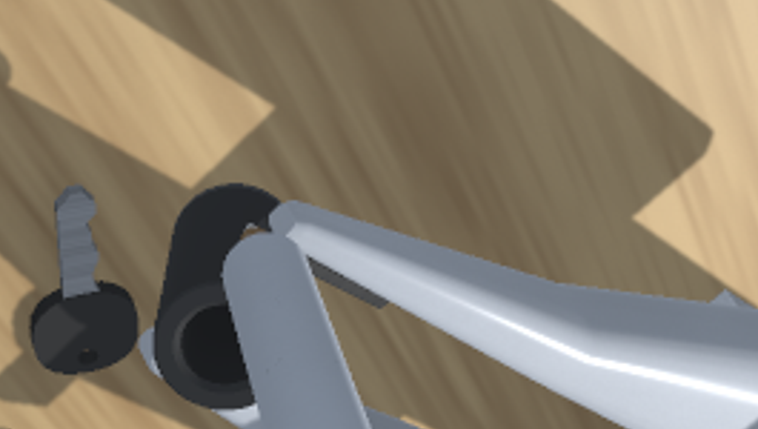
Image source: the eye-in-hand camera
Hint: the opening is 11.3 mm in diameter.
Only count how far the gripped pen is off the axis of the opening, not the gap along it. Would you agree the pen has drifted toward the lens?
Yes

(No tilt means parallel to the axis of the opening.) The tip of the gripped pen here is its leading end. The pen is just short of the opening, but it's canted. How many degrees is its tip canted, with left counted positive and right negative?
+9°

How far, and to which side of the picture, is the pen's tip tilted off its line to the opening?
9° to the left

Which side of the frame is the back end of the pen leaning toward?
Right

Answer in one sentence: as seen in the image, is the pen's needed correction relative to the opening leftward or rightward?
Its needed correction is leftward.
